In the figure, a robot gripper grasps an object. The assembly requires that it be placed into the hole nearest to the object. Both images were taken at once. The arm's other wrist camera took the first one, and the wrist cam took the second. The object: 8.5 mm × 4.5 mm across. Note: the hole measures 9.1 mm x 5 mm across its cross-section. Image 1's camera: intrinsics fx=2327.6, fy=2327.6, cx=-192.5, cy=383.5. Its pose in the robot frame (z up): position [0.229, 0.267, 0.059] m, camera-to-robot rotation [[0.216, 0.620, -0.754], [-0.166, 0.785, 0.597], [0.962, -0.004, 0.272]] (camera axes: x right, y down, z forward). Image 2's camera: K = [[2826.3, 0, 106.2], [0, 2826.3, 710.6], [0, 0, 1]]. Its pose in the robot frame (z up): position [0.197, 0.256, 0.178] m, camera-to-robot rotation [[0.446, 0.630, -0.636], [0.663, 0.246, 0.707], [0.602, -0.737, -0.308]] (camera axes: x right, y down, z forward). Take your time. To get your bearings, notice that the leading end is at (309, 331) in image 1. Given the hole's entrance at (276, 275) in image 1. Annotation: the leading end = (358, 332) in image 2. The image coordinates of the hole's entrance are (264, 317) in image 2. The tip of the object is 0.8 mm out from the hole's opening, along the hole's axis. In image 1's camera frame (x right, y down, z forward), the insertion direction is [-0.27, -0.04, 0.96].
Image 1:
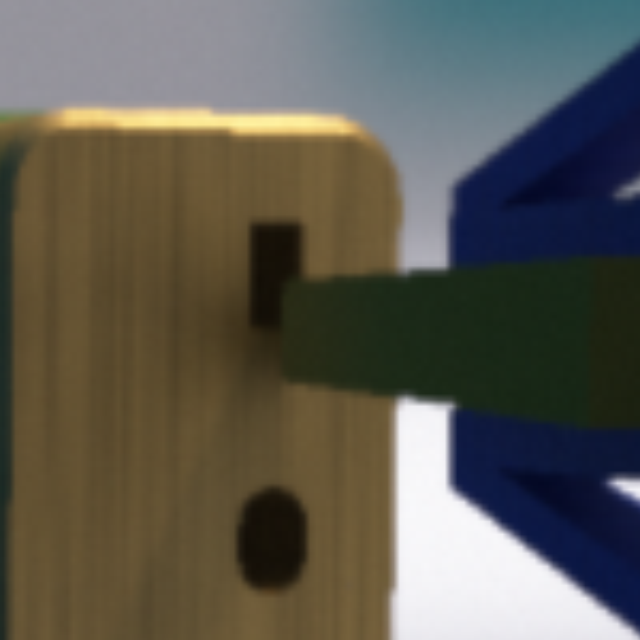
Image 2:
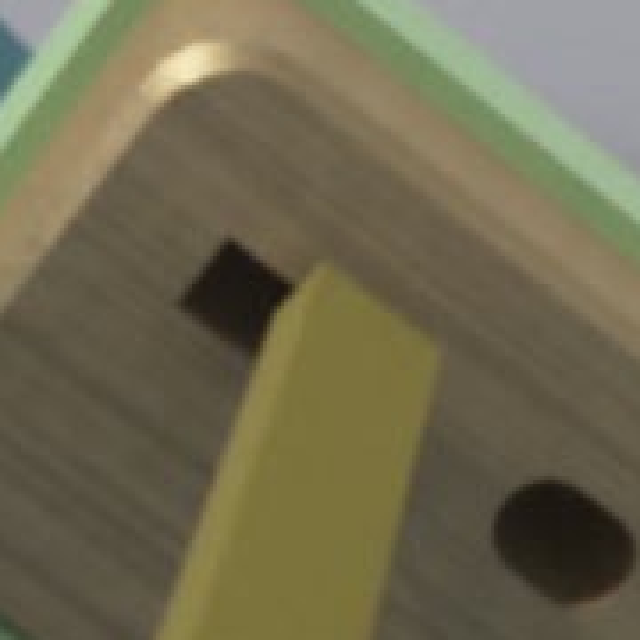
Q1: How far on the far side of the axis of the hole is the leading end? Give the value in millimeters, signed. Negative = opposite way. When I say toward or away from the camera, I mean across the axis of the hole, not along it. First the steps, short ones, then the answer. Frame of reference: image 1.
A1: Image 1: leading end at (309, 331), hole at (276, 275)
Image 2: leading end at (358, 332), hole at (264, 317)
Let g be the gap along the axis, d the offset away from image 1's camera, and s the offset downward in image 1
s ≈ 4.6 mm
In image 1 it looks 2.7 mm out along the axis: 0.46 g + 0.89 d - 0.02 s = 2.7
In image 2 it looks 1.4 mm out along the axis: 0.23 g - 0.7 d + 0.68 s = 1.4
Solving: g = 0.8 mm, d = 2.7 mm
So: 2.7

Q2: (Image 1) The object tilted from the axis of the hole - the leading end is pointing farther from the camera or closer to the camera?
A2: Farther

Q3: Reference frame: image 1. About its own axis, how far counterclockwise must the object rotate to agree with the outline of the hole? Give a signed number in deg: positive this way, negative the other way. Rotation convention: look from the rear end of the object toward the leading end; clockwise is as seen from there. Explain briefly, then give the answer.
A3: Across its leading end, its midline runs from (308, 381) to (310, 280)
Matched to the hole, that would run from (308, 381) to (310, 280)
So it's rolled about 0°
So: 0

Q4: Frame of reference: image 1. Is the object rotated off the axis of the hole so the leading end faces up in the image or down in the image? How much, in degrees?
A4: 0°

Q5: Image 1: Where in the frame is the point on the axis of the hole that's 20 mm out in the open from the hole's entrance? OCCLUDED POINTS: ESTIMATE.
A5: (398, 274)

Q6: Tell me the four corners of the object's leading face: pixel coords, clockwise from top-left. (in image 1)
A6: (283, 280), (336, 280), (335, 381), (282, 381)

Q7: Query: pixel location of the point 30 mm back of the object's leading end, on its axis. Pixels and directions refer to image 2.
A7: (272, 610)

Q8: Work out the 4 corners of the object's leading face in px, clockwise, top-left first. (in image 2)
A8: (323, 260), (441, 350), (392, 403), (275, 314)

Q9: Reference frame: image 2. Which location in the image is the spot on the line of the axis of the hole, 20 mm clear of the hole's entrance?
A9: (273, 410)

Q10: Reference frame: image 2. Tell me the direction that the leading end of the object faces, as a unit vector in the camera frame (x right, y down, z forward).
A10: [0.21, -0.56, 0.80]

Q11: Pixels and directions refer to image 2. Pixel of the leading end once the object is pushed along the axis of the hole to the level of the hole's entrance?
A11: (357, 329)

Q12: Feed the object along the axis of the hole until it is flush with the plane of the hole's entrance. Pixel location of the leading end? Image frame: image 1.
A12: (304, 330)

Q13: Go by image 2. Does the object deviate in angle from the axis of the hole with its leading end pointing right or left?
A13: Right

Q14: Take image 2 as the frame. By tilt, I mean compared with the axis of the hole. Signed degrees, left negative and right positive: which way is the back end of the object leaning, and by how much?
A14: -10°

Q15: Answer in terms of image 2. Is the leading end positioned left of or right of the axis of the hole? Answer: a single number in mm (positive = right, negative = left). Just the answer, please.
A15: 5.3
